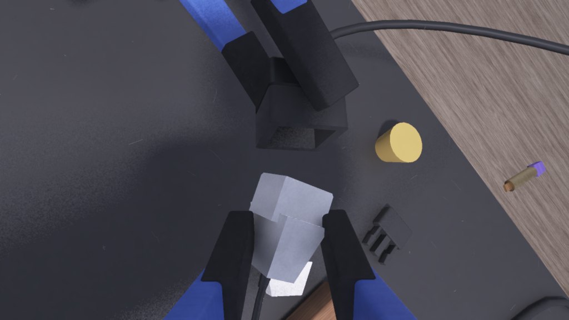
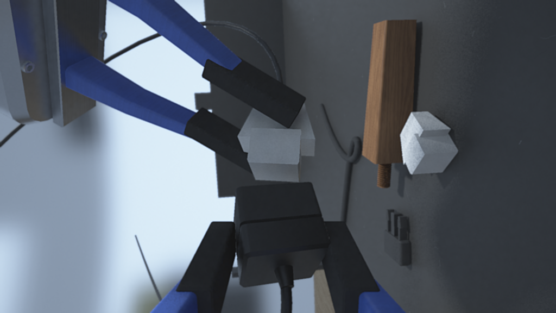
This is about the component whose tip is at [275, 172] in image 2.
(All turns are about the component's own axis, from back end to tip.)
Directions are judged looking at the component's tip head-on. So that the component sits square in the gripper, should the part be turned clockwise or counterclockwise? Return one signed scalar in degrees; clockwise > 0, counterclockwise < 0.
29

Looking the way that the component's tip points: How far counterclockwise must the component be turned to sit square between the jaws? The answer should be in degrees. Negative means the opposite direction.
29
